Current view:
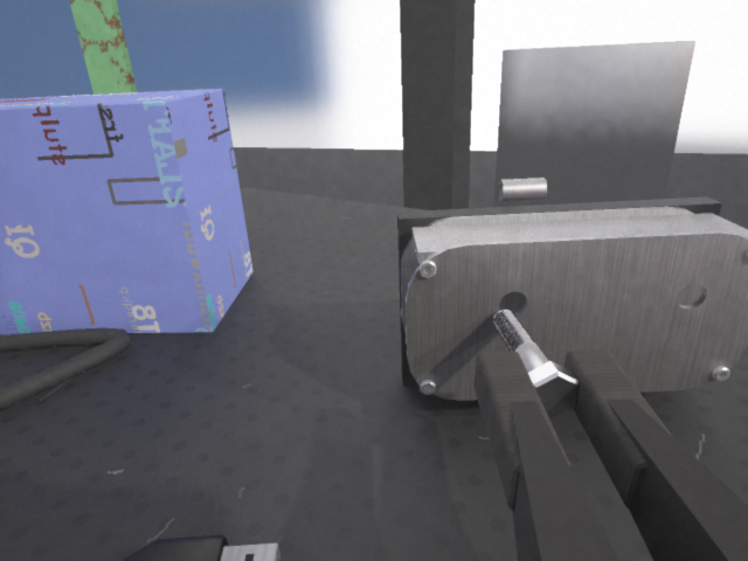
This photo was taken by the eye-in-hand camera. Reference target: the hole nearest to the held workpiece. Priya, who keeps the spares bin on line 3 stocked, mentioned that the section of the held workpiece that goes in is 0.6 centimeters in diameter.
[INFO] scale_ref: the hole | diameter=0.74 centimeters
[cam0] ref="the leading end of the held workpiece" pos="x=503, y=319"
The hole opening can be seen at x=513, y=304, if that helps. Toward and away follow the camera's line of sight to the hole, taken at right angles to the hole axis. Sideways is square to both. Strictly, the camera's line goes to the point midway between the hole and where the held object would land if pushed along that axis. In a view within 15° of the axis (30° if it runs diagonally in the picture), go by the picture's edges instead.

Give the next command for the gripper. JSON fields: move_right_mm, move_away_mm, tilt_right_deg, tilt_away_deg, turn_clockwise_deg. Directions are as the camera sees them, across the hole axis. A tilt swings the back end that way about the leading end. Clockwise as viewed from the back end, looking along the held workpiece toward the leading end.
{"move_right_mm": 4.1, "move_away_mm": -1.9, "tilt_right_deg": -4, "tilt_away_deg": 2, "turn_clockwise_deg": 0}
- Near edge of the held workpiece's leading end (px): x=498, y=310
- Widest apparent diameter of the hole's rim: 29 px
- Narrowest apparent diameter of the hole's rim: 25 px
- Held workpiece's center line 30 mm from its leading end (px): x=546, y=382
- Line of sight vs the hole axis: 31°
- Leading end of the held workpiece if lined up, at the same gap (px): x=515, y=306
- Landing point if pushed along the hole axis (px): x=502, y=317
